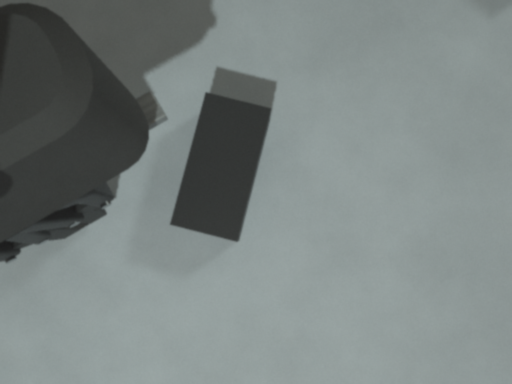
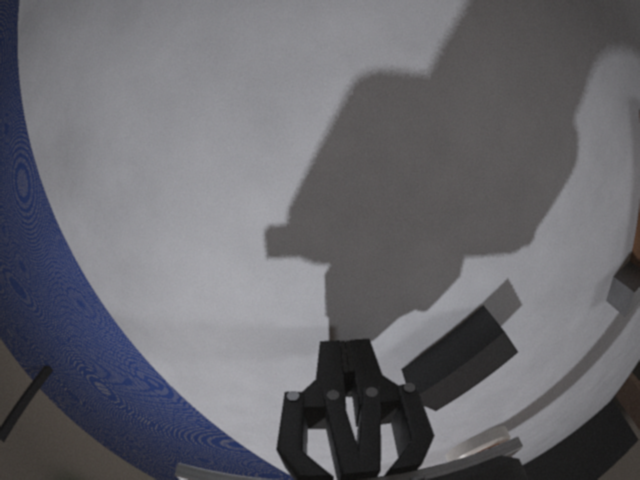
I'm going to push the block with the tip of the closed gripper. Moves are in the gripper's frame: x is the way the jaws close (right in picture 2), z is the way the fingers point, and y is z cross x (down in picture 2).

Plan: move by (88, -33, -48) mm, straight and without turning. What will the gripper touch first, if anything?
Nothing

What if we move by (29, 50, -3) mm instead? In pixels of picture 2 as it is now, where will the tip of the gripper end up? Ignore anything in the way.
(387, 404)

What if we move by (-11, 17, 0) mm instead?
(322, 375)

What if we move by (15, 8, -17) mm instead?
(377, 387)

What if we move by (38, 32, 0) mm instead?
(405, 382)

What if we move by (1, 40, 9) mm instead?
(342, 385)
